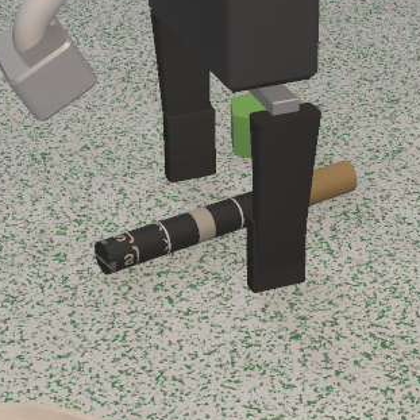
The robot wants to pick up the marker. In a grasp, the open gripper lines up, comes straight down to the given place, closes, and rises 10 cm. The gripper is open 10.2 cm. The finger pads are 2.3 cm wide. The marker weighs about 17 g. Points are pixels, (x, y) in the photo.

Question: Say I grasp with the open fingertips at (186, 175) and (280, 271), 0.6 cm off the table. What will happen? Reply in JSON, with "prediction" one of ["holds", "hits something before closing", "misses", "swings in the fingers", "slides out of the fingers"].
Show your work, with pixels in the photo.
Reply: Way in: clear.
The fingers overlap it by 1.0 cm from their tips.
Width at the pads: 1.8 cm
Once gripped, the pads press on it head-on.
Weight: about 17 g
Center of mass: (231, 214), 0.1 cm horizontally from the middle of where it's gripped
The pads can hold that.
Answer: {"prediction": "holds"}
